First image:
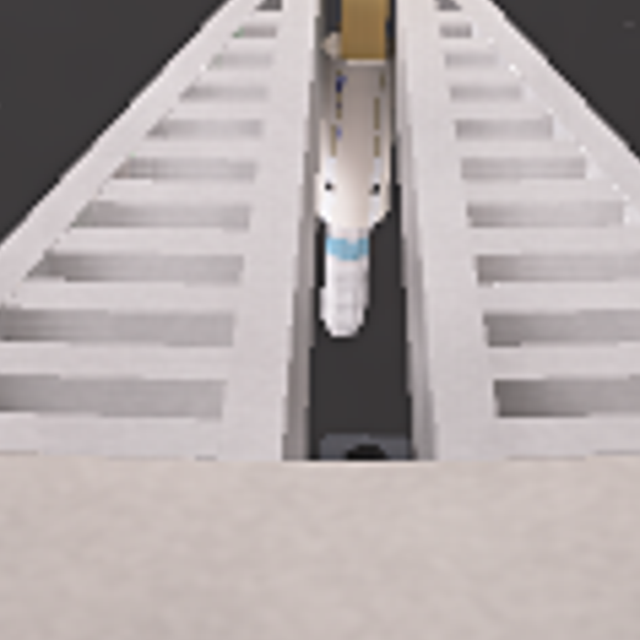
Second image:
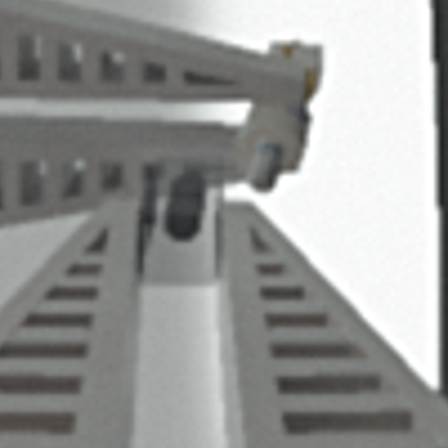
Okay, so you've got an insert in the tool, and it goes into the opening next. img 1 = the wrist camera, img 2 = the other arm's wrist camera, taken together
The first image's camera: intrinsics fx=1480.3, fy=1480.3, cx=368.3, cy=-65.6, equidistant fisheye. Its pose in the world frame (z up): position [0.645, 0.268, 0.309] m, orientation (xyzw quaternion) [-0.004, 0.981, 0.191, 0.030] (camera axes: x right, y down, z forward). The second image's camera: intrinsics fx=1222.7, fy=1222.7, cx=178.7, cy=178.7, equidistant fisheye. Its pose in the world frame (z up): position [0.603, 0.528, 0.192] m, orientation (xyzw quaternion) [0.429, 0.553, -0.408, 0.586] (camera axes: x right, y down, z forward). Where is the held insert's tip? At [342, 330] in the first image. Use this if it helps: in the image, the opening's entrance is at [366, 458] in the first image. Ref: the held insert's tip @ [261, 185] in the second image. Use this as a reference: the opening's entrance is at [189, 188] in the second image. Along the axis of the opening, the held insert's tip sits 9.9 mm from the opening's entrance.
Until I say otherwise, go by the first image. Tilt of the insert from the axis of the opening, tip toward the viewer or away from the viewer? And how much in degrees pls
5° toward

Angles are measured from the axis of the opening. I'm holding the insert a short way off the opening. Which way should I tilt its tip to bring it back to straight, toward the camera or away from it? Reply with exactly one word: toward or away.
away

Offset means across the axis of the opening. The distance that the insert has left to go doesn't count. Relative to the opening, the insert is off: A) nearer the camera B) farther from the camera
B

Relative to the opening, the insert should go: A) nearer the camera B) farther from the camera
A

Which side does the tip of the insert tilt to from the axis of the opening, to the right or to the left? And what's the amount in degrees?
4° left

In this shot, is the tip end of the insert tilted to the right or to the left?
It's tilted to the left.
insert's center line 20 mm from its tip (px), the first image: [353, 155]
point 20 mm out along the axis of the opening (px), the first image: [366, 297]
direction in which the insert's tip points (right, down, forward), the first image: [-0.06, 0.97, 0.22]
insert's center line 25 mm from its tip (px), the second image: [276, 129]
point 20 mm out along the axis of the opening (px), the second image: [198, 146]
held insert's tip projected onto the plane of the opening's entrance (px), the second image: [260, 208]
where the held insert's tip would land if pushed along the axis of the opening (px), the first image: [342, 405]

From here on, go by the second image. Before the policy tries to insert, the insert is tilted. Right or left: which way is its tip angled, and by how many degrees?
Left, 5 degrees

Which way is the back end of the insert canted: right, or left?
It's canted right.
